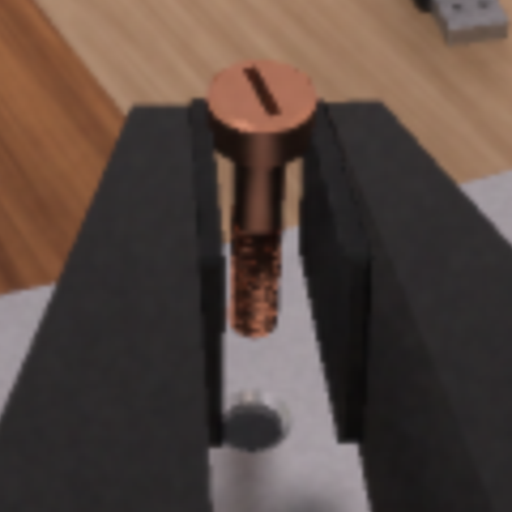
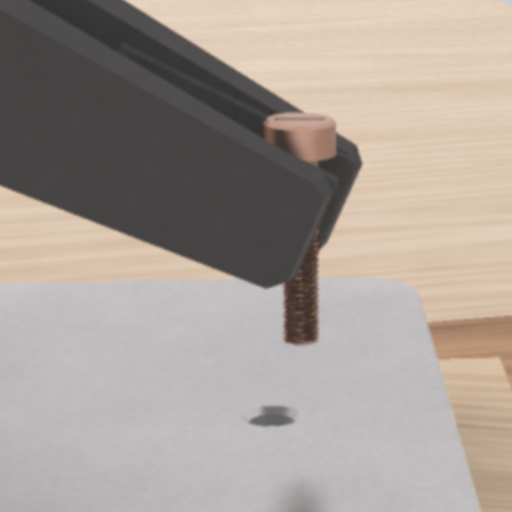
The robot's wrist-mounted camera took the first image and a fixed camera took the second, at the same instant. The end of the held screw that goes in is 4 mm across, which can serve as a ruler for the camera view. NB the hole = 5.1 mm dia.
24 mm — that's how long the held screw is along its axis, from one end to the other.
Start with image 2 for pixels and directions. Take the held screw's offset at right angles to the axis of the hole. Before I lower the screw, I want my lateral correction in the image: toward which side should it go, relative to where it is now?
The left.

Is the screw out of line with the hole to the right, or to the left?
right

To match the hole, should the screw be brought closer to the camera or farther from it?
Farther
